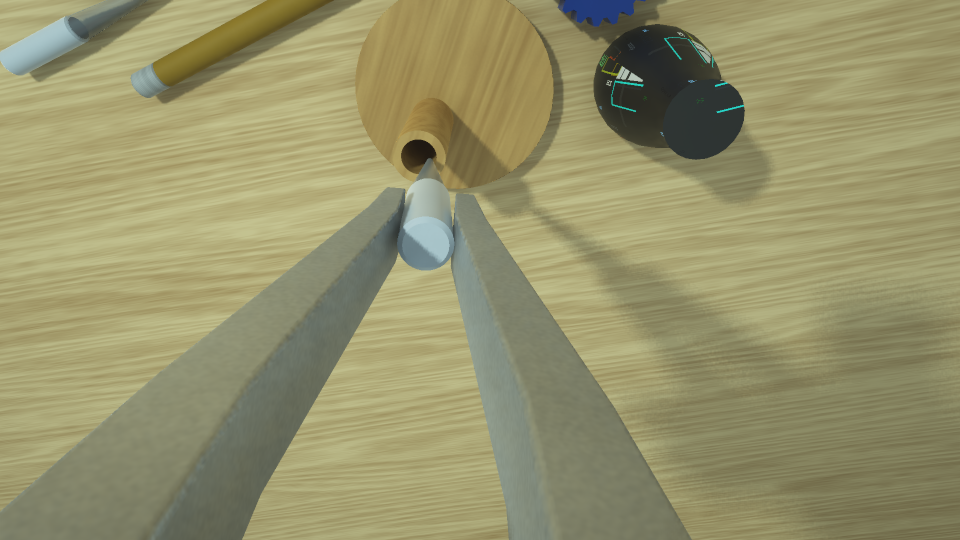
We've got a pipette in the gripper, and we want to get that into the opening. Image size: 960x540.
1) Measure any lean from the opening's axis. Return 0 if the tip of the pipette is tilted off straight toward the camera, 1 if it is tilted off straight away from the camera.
1

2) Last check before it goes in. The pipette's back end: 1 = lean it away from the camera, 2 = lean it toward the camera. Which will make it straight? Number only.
1

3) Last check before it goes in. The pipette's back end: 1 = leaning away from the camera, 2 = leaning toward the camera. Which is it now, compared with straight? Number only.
2

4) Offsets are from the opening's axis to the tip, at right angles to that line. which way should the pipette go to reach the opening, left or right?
left

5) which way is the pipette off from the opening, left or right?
right

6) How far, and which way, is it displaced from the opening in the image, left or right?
4 mm right

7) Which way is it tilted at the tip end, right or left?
left
